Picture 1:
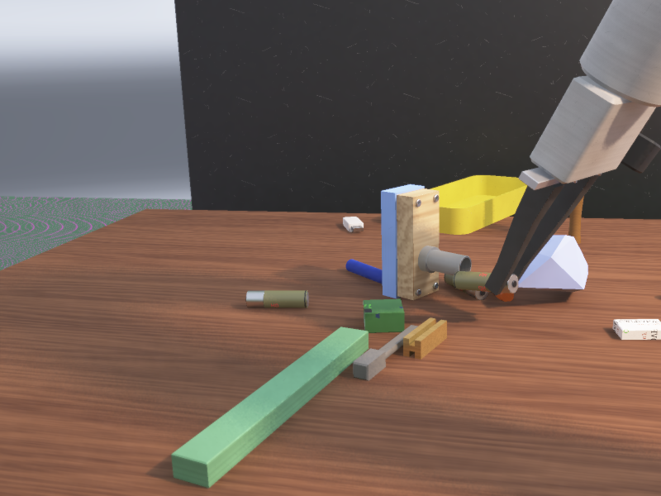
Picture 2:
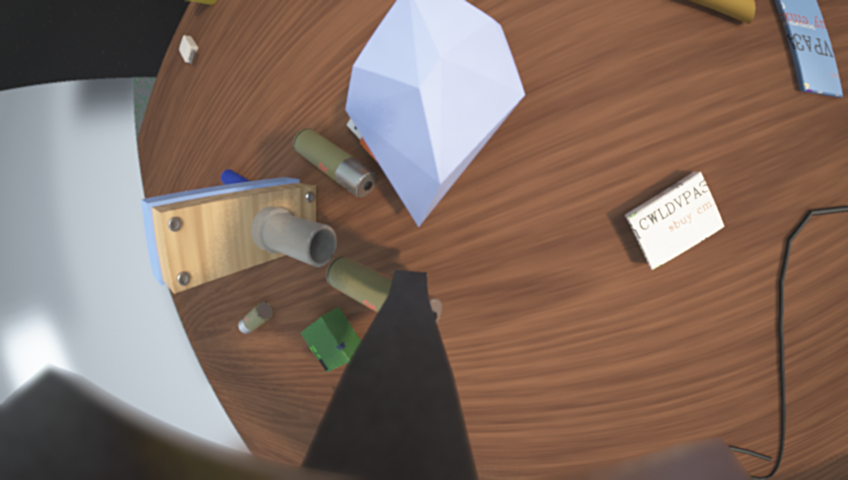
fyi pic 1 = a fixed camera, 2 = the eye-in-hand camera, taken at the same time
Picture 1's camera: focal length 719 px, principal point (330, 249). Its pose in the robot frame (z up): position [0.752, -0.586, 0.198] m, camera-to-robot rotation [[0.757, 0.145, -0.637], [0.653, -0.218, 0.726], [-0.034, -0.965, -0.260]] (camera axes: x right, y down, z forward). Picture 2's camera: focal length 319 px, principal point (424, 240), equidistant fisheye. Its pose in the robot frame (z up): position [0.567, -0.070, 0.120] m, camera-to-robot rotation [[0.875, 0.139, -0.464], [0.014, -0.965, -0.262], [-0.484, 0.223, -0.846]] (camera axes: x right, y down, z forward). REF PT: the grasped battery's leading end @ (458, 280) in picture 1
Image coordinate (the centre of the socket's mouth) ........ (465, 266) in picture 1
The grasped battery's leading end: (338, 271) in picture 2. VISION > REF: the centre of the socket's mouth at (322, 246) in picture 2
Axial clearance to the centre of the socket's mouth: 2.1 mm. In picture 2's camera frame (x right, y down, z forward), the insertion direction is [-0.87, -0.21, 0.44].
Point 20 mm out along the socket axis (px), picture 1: (487, 271)
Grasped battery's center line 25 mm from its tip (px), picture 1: (484, 281)
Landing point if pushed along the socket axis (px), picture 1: (455, 279)
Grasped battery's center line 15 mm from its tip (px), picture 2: (361, 283)
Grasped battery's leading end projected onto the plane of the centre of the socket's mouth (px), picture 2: (335, 270)
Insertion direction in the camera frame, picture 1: [-0.70, -0.16, 0.69]
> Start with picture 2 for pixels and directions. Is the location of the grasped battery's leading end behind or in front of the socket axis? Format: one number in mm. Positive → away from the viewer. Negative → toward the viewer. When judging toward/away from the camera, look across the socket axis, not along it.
12.7
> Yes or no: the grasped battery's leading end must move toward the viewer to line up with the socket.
Yes
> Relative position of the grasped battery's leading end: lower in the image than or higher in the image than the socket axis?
Lower
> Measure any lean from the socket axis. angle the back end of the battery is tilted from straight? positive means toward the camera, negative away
+7°
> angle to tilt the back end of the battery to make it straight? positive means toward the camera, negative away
-7°
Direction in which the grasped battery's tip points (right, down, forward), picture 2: [-0.79, -0.26, 0.56]
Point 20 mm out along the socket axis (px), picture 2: (359, 258)
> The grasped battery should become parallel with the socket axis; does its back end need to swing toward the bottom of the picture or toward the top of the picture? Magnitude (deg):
5° up
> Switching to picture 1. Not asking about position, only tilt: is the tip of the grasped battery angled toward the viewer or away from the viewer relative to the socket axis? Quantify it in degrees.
4° away
